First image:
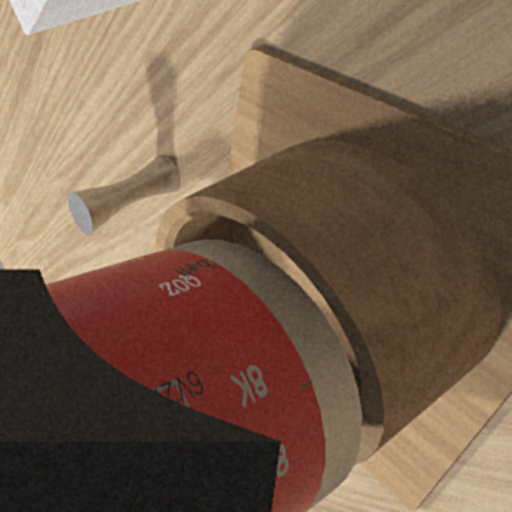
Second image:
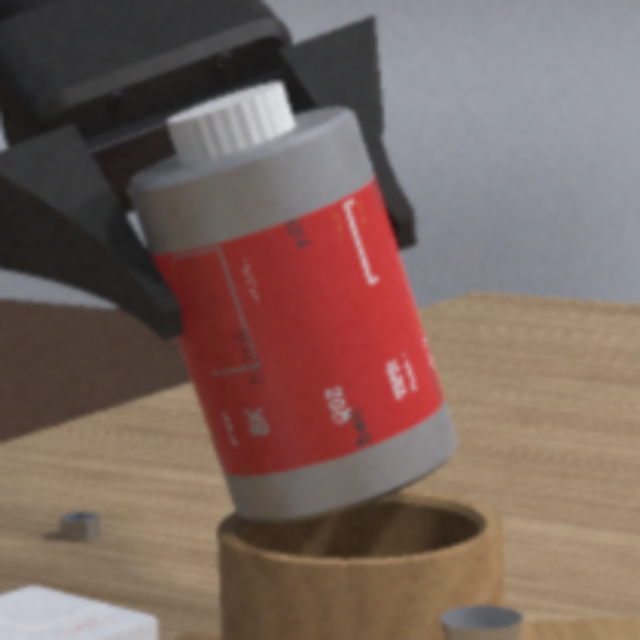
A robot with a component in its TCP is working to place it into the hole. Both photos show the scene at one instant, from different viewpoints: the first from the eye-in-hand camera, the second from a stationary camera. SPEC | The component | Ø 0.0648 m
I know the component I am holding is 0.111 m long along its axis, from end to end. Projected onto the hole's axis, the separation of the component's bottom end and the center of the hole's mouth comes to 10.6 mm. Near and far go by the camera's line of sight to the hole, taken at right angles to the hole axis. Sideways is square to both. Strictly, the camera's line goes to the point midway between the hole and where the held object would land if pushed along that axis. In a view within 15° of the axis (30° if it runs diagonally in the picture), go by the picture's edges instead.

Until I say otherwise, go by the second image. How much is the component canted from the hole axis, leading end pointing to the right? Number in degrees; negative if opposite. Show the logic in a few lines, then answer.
Leading end at (347, 481)
50 mm back along its center line: (292, 313)
If it were straight, that would be at (341, 305)
The difference has a component of 49.3 px to the left
At about 3.66 px/mm, that's 49.3 / 3.66 = 13.5 mm
Its tail end leans asin(13.5 / 50) = 16° that way, so its leading end points to the right
So: 16
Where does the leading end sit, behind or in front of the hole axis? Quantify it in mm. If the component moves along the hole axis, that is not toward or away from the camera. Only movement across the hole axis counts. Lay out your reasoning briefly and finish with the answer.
The second image: leading end at (347, 481), hole at (358, 524)
The first image: leading end at (238, 360), hole at (244, 326)
Let g be the gap along the axis, d the offset away from the second image's camera, and s the offset to the right in the second image
s ≈ -2.7 mm
In the second image it looks 12.2 mm out along the axis: 0.96 g + 0.27 d = 12.2
In the first image it looks 6.1 mm across the axis (down is positive): 0.94 d + 0.35 s = 6.1
Solving: g = 10.6 mm, d = 7.5 mm
So: 7.5 mm behind
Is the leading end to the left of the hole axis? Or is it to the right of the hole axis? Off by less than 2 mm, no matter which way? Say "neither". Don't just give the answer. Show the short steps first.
Leading end at (347, 481), hole at (358, 524)
Gap along the axis ≈ 10.6 mm
Pushed straight in, it lands at (348, 517)
Its miss has a component of 9.8 px to the left
Scale that way ≈ 3.62 px/mm
Offset = 9.8 / 3.62 = 2.7 mm
So: Left
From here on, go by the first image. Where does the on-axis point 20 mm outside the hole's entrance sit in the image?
(189, 361)
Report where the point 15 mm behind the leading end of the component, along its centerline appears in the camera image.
(197, 380)
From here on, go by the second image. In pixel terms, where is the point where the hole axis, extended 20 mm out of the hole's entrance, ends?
(356, 454)
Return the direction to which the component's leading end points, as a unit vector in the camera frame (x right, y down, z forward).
[0.32, 0.93, 0.17]
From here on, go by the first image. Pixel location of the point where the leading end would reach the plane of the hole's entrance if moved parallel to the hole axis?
(267, 341)
